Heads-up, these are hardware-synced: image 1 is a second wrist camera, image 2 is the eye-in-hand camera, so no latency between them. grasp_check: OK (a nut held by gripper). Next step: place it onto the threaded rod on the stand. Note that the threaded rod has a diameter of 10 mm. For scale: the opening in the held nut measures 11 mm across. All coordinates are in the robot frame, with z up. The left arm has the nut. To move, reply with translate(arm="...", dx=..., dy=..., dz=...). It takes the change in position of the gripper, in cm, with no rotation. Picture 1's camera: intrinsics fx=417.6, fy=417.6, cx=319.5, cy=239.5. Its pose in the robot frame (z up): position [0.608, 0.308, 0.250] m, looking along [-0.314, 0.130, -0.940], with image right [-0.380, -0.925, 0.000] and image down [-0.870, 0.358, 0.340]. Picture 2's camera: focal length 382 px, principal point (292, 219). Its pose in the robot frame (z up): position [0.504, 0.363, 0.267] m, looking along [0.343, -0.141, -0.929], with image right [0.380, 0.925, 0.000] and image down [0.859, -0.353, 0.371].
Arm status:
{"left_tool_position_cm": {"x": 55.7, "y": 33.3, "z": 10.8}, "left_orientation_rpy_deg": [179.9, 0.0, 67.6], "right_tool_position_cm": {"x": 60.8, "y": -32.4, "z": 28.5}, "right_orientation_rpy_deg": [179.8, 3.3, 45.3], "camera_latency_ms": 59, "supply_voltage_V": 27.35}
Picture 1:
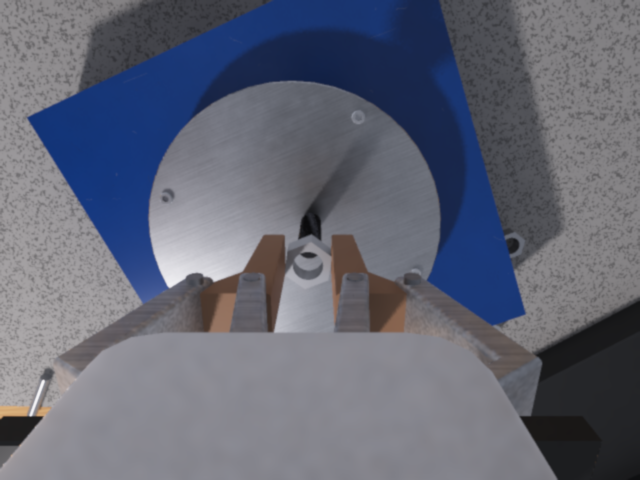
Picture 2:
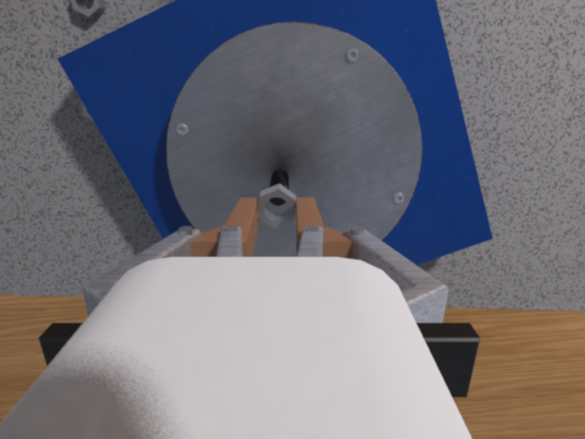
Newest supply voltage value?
27.35 V
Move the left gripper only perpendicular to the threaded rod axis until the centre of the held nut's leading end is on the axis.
translate(arm="left", dx=0.0, dy=0.0, dz=0.0)
